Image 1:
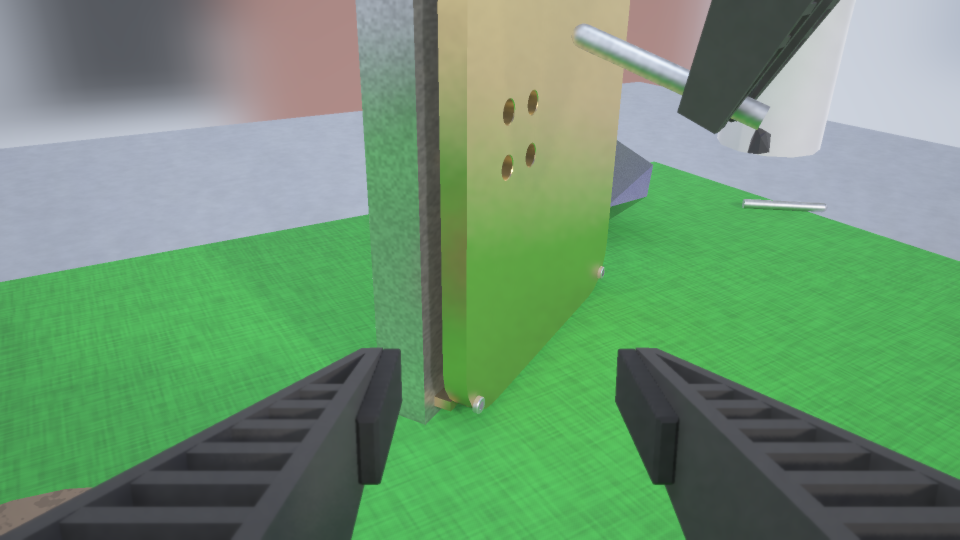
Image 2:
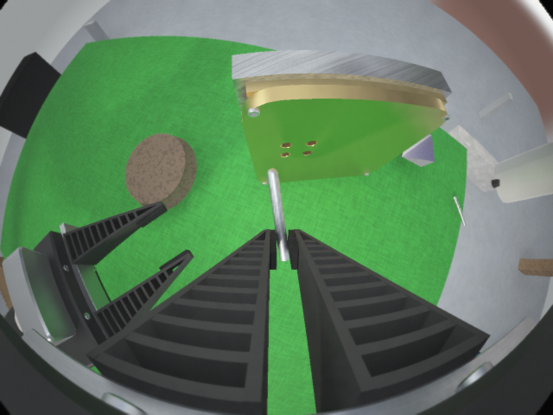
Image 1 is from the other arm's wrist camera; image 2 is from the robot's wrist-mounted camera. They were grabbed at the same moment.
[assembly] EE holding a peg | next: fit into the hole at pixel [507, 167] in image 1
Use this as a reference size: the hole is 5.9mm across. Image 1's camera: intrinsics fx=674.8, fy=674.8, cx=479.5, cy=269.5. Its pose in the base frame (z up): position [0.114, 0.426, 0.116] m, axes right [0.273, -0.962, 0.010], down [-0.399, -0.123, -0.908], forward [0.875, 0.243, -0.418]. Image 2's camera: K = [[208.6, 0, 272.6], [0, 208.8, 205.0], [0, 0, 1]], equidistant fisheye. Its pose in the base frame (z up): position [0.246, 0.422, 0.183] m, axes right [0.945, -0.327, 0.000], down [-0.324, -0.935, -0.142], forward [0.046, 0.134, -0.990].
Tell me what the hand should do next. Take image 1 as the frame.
Tilt the peg's tail end 18.4° toward the top of the picture and 6.8° to the near side, pivoting on its leading end. Move the peg 30.0 mm toward the bottom of the picture and 16.2 mm to the far side. Then guide it straight in.
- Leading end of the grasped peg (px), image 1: (573, 31)
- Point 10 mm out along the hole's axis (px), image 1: (545, 173)
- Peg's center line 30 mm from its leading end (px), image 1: (714, 95)
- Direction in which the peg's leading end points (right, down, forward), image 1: [-0.84, -0.48, 0.23]
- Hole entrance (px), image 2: (285, 154)
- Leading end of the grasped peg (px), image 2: (271, 168)
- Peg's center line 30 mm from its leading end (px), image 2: (281, 238)
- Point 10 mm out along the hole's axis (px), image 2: (287, 171)
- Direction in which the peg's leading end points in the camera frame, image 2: [-0.15, -0.97, -0.20]
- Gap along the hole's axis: 18.3 mm
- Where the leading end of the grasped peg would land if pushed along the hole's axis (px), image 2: (267, 129)
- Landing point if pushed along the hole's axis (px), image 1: (491, 26)
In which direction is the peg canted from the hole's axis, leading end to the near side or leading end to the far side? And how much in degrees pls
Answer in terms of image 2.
Near side, 19.6°
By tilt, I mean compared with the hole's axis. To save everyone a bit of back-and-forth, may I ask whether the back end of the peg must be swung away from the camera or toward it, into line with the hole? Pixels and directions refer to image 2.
Toward
